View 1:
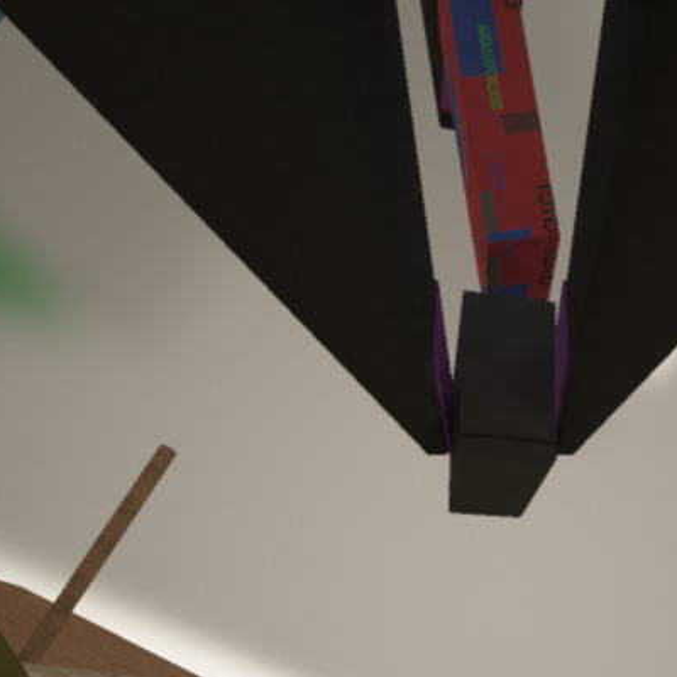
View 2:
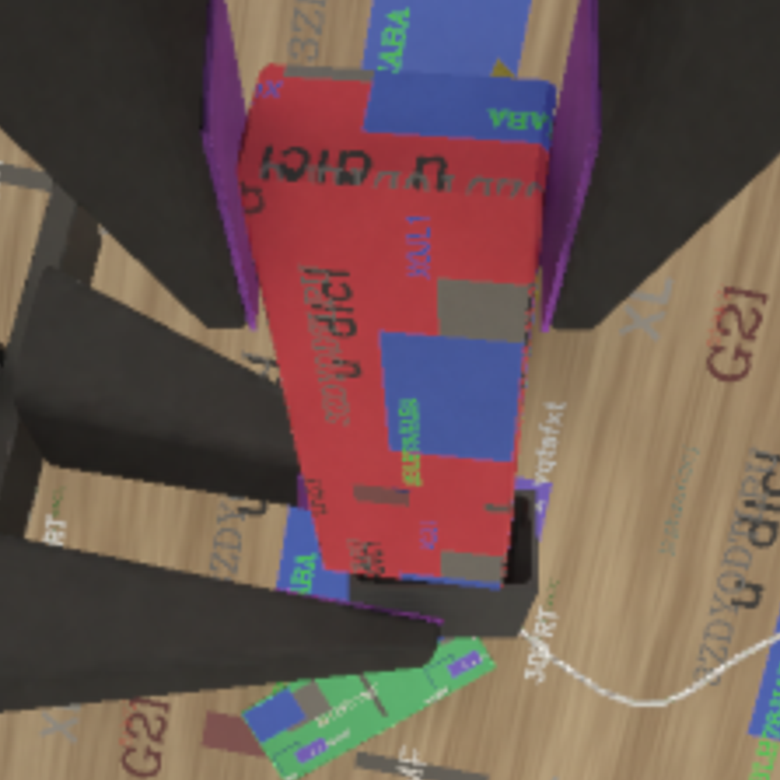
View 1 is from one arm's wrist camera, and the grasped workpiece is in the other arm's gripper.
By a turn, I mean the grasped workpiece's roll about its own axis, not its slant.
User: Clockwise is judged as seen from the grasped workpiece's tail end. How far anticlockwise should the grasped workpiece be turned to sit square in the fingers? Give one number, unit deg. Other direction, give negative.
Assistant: +8.0

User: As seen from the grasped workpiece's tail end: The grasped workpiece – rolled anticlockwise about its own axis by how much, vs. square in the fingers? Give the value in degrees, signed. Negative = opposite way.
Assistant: -8.0

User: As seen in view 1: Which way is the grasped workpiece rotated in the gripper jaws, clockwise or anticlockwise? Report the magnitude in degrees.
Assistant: anticlockwise, 8.0°

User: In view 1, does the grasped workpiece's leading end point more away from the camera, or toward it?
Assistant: toward
